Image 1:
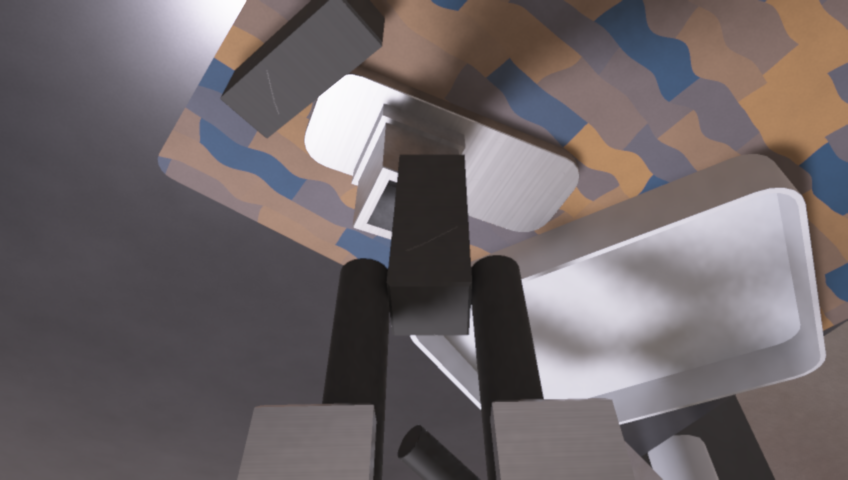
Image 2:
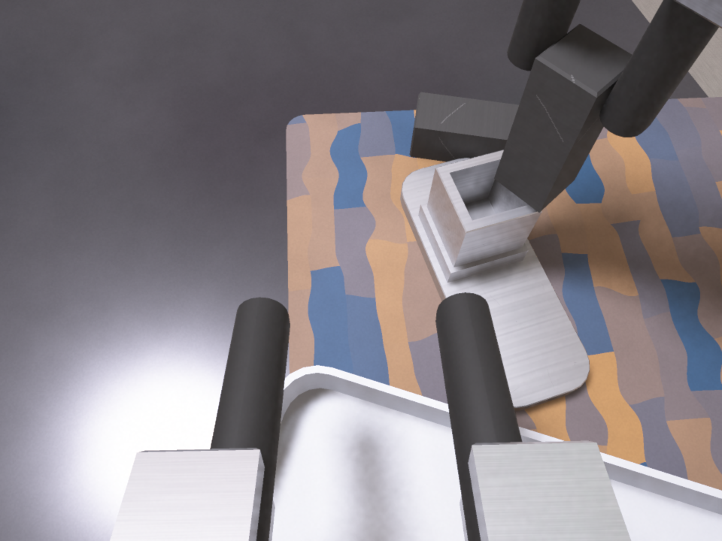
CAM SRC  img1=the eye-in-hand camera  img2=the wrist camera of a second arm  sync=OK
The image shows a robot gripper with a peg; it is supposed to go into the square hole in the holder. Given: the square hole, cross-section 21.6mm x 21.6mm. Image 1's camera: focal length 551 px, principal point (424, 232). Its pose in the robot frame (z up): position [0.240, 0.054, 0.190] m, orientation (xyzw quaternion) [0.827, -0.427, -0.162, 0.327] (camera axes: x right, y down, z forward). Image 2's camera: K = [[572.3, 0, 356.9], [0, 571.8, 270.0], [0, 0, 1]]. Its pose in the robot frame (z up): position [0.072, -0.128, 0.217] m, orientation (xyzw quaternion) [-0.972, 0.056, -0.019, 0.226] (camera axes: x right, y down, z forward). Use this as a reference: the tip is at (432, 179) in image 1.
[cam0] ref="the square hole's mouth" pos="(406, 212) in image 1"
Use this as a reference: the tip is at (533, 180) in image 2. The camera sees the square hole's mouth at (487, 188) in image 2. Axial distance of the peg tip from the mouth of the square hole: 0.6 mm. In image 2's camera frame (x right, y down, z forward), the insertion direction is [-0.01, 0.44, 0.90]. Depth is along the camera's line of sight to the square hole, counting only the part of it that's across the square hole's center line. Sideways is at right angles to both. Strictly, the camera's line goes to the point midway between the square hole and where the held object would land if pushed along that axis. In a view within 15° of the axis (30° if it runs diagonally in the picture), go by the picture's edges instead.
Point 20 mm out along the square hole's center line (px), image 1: (405, 252)
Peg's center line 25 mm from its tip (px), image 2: (554, 134)
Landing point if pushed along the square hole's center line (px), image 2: (533, 181)
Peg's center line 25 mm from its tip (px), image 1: (431, 229)
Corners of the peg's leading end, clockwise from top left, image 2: (496, 180), (529, 151), (570, 181), (538, 211)

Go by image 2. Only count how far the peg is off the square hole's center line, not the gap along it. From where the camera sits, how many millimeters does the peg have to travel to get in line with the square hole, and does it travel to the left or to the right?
13.9 mm, to the left

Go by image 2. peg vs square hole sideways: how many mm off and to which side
13.9 mm, right
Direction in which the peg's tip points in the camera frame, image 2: [0.00, 0.47, 0.88]

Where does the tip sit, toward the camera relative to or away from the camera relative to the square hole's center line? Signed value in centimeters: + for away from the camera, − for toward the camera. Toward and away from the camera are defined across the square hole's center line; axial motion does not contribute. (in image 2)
1.02

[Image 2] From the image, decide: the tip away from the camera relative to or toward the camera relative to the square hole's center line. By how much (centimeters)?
1.02 cm away

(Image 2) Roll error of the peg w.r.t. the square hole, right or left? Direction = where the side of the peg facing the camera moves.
Right

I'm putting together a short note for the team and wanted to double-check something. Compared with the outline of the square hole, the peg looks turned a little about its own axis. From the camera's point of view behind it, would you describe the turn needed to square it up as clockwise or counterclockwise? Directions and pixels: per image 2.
Clockwise

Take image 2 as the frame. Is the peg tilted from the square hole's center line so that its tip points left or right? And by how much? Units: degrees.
1° right
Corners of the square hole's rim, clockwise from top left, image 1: (389, 179), (447, 199), (421, 241), (366, 223)
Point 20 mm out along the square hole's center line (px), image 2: (500, 154)

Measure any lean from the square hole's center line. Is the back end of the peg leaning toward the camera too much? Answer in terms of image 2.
No

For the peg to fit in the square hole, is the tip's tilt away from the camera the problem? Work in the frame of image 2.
No
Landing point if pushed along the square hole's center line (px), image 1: (432, 178)
